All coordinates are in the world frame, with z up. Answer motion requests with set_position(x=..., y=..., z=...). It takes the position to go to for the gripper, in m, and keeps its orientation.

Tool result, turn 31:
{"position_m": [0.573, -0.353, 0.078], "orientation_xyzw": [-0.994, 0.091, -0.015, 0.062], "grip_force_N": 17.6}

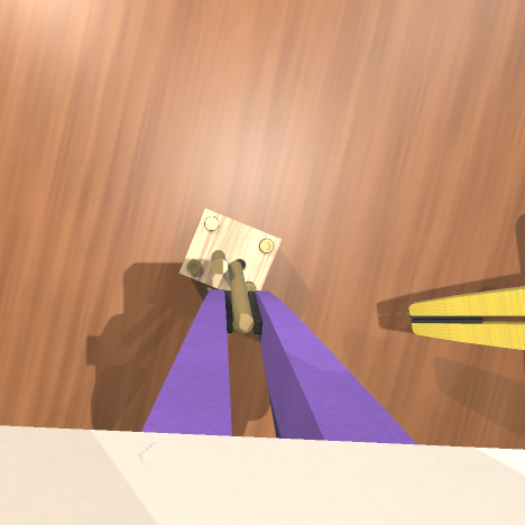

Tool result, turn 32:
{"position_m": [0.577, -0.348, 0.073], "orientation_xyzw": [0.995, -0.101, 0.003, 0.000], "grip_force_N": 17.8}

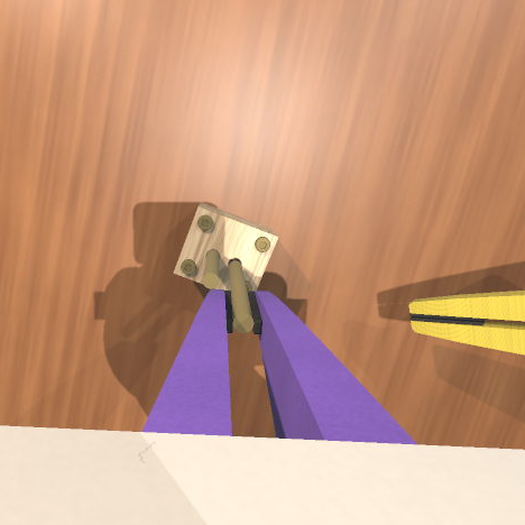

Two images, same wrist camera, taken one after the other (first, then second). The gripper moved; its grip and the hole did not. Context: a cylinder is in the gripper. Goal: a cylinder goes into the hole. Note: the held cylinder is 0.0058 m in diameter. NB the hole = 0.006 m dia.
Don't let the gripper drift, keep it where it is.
set_position(x=0.577, y=-0.348, z=0.073)
